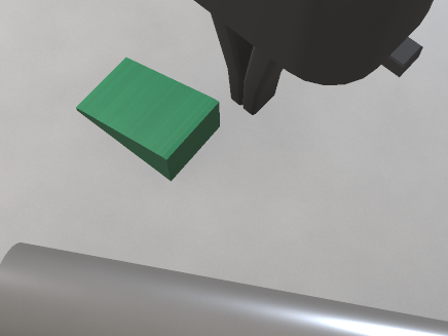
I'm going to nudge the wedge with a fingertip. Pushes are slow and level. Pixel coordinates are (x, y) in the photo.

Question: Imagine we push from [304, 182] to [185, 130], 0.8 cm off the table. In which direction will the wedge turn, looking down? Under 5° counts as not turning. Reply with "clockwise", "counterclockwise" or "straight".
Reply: straight
